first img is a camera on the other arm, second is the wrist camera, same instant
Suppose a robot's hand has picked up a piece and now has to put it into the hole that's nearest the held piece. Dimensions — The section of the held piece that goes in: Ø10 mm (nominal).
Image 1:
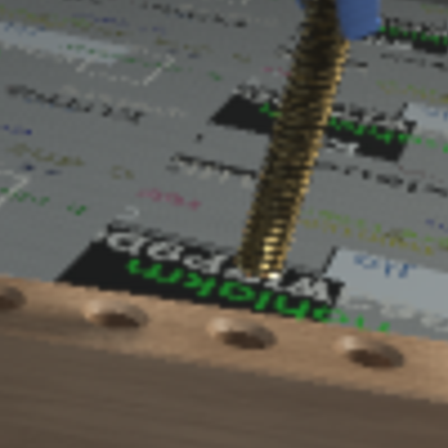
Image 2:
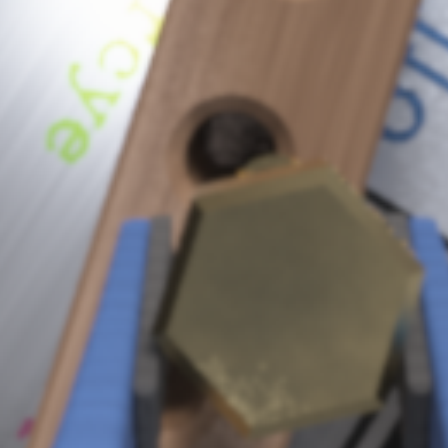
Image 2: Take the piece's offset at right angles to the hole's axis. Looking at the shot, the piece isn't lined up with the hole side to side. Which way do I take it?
Left

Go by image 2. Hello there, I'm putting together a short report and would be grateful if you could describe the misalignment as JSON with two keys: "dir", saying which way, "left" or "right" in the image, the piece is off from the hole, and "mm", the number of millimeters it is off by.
{"dir": "right", "mm": 5.0}

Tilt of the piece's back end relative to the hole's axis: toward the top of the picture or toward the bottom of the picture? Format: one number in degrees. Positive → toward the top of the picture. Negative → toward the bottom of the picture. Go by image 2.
2

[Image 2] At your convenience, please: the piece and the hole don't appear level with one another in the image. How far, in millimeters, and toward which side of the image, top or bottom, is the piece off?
Toward the bottom, 2.5 mm

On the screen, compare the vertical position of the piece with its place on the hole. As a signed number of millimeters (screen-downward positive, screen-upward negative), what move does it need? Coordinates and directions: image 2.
-2.5 mm
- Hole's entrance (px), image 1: (241, 333)
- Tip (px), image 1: (257, 268)
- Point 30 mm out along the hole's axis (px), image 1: (276, 196)
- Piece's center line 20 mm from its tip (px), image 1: (286, 171)
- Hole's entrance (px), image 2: (231, 159)
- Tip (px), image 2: (276, 202)
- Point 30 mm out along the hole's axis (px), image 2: (225, 194)
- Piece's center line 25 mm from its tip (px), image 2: (279, 230)
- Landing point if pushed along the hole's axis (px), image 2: (275, 181)
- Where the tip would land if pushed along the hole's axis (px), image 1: (238, 344)

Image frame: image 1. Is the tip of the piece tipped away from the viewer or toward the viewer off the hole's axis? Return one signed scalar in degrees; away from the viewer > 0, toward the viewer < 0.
-1

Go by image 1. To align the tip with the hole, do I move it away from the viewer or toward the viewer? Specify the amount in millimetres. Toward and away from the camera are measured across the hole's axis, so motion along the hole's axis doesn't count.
5.6 mm away
